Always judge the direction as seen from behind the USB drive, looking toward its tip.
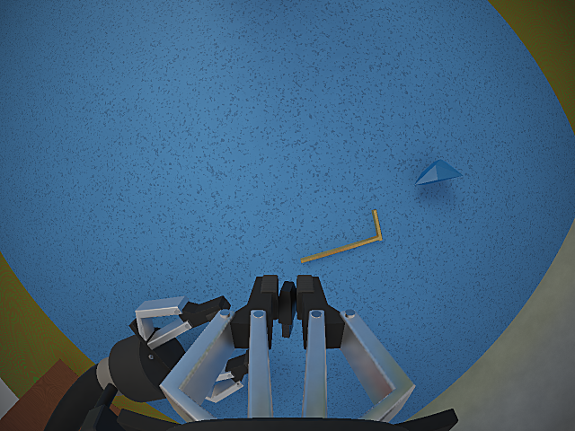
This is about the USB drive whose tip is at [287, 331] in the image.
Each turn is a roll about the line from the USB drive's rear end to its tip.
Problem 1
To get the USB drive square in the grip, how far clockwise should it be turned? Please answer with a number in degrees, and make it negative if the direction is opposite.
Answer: -13
